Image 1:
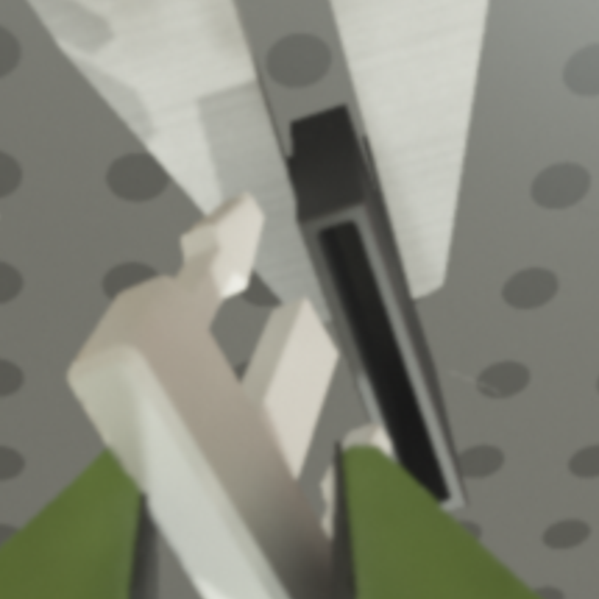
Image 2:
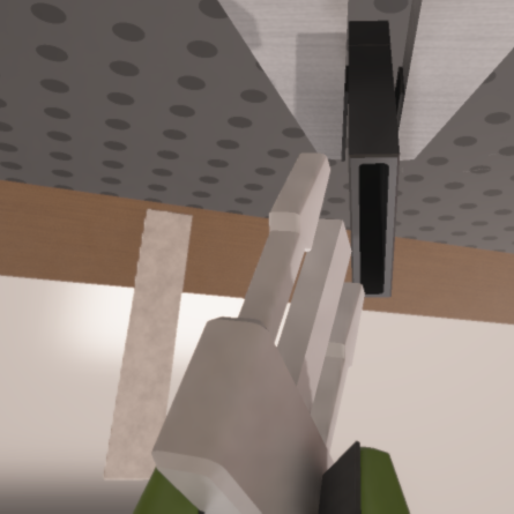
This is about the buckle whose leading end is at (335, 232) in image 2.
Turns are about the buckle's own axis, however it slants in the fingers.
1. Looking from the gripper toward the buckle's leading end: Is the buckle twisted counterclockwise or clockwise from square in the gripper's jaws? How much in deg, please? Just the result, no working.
Counterclockwise, 29 degrees

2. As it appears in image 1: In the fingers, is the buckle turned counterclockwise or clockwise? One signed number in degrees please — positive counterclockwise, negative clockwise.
29

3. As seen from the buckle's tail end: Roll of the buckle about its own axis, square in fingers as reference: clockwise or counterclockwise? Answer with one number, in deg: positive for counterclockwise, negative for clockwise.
29

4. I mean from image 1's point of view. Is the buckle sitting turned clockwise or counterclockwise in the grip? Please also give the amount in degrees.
Counterclockwise, 29 degrees
